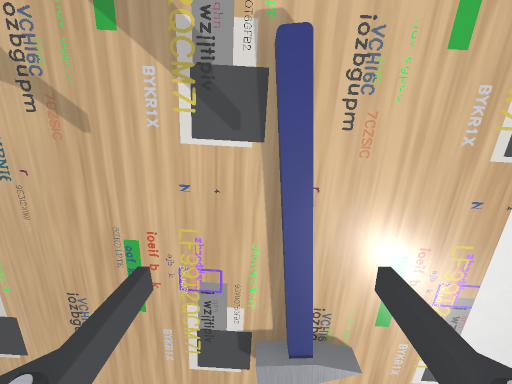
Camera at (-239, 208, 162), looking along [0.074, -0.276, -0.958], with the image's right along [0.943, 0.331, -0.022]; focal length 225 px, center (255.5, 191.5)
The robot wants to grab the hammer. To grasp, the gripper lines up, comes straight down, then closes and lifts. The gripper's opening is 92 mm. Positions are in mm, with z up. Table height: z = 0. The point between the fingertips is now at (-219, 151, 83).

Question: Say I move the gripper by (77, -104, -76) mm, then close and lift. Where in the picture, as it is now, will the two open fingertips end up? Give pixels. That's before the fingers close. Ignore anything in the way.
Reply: (252, 340) and (356, 341)

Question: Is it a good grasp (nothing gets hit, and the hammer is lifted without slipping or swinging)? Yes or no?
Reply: Yes

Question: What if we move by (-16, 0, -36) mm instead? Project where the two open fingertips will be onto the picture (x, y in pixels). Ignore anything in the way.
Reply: (154, 228) and (319, 228)

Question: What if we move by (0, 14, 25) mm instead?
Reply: (120, 296) and (444, 297)
